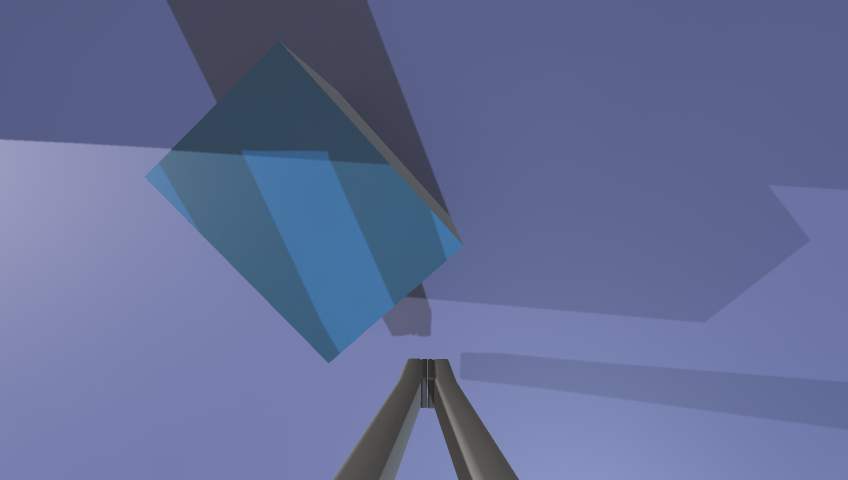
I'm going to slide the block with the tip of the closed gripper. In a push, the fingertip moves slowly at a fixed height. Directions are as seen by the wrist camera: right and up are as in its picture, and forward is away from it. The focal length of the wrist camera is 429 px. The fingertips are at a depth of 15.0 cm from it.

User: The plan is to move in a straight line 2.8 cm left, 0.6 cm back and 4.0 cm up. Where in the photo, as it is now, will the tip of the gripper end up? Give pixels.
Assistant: (343, 260)

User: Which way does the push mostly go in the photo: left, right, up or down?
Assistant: up

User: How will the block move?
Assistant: It slides, and turns clockwise by about 20° (seen from above).
